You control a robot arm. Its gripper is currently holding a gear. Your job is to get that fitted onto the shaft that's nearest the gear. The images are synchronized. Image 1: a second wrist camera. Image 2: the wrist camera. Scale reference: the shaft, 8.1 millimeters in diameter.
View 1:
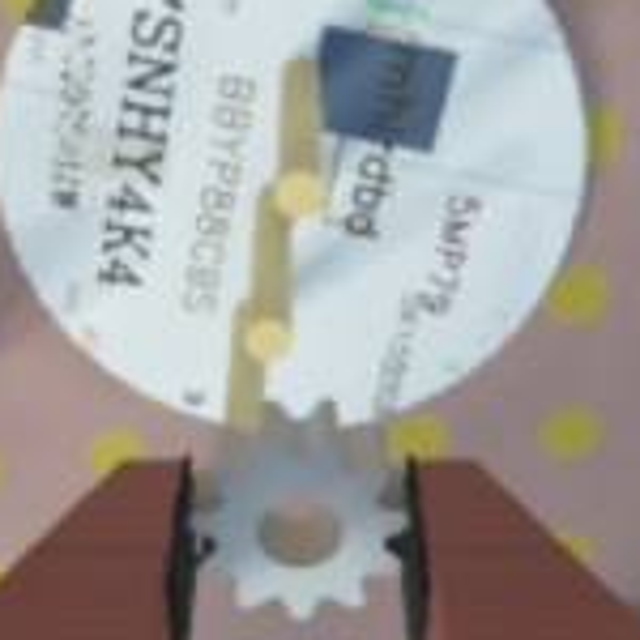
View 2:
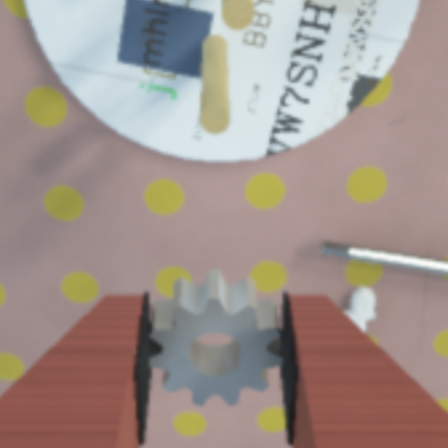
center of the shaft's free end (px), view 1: (300, 195)
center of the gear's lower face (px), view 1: (300, 486)
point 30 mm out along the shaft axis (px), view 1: (300, 275)
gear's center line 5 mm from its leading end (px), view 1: (300, 513)
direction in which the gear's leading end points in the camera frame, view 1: [0.00, -0.55, 0.83]
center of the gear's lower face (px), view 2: (215, 325)
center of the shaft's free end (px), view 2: (215, 119)
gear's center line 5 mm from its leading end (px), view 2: (215, 342)
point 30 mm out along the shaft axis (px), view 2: (215, 168)
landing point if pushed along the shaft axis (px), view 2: (215, 130)
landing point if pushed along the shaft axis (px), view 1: (299, 179)
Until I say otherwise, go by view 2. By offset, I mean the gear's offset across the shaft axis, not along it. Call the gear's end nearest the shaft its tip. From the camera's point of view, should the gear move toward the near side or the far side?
Toward the near side.
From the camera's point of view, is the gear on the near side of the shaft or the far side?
The far side.
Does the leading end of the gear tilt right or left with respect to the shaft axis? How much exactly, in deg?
0°
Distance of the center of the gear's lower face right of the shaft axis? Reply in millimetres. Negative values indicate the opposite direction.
0.1
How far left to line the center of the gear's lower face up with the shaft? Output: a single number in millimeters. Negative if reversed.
0.1
